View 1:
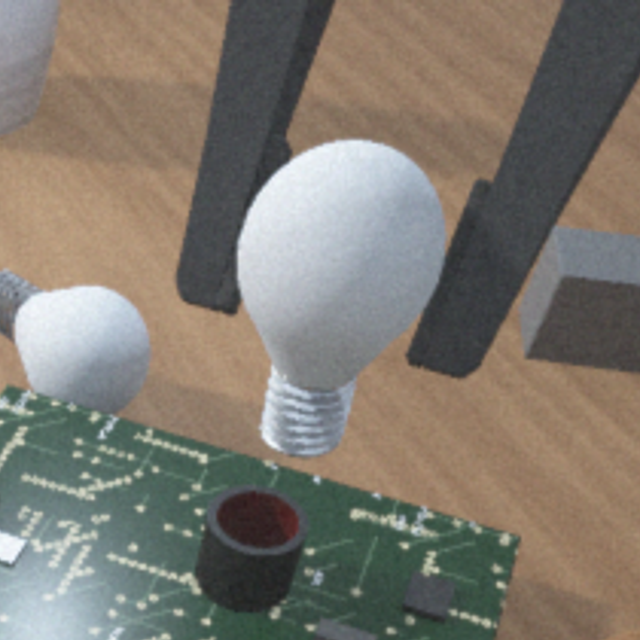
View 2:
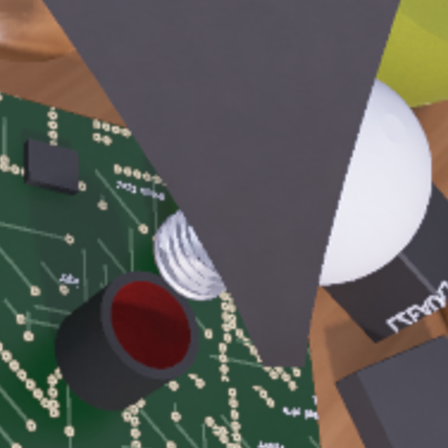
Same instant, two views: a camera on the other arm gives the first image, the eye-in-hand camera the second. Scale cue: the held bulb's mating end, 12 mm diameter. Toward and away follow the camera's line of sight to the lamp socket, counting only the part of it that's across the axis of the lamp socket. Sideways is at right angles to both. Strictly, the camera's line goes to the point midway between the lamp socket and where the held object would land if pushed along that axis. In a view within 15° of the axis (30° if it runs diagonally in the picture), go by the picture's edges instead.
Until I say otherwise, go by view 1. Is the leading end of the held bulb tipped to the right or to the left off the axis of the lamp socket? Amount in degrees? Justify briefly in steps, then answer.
Leading end at (301, 434)
30 mm back along its center line: (343, 232)
If it were straight, that would be at (356, 235)
The difference has a component of 12.8 px to the left
At about 8.2 px/mm, that's 12.8 / 8.2 = 1.6 mm
Its tail end leans asin(1.6 / 30) = 3° that way, so its leading end points to the right
=> right, 3 degrees

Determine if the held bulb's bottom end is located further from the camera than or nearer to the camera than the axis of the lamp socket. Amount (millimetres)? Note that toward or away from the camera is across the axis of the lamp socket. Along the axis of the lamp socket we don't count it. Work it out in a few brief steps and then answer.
View 1: leading end at (301, 434), lamp socket at (257, 519)
View 2: leading end at (190, 258), lamp socket at (151, 324)
Let g be the gap along the axis, d the offset away from view 1's camera, and s the offset to the right in view 1
s ≈ 3.0 mm
In view 1 it looks 13.1 mm out along the axis: 0.75 g + 0.66 d - 0.01 s = 13.1
In view 2 it looks 8.9 mm out along the axis: 0.65 g - 0.65 d + 0.4 s = 8.9
Solving: g = 14.9 mm, d = 3.0 mm
=> further, 3.0 mm

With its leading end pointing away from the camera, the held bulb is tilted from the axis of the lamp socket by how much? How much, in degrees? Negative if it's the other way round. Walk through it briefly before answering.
If it were straight, the held bulb would be seen about 53° from end-on
It's seen about 54° from end-on
Its tail end leans 54 - 53 = 1° further from the camera, so its leading end points nearer to the camera
=> -1
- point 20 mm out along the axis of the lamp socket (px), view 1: (285, 412)
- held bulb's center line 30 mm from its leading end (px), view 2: (338, 163)
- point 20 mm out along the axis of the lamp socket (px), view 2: (236, 265)
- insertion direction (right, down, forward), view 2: [-0.64, 0.33, 0.70]
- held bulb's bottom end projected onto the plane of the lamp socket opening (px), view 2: (129, 302)
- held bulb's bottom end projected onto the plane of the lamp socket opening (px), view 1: (280, 511)

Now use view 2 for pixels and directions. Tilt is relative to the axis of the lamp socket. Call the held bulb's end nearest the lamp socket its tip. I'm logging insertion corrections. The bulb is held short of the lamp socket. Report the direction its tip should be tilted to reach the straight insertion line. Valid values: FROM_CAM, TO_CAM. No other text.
TO_CAM

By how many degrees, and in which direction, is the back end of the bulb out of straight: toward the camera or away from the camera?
2°, toward the camera
